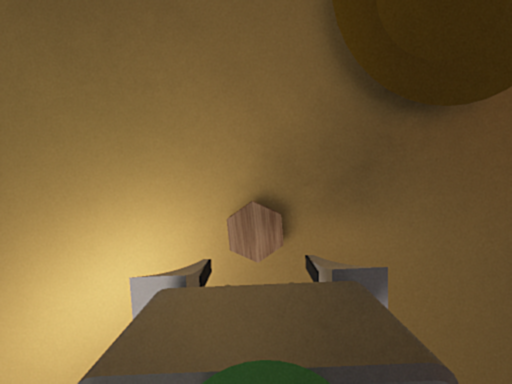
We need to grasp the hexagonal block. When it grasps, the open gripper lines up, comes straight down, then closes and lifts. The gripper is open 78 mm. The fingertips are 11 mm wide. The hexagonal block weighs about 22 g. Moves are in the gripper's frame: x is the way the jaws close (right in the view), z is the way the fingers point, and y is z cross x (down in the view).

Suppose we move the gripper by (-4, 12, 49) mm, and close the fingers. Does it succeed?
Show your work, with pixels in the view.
Open fingertips: (219, 256) and (290, 253)
Their height above the table: 9 mm
Way in: clear.
The fingers overlap it by 4 mm from their tips.
They meet a corner or a slope.
That's too steep for friction to hold.
Answer: No
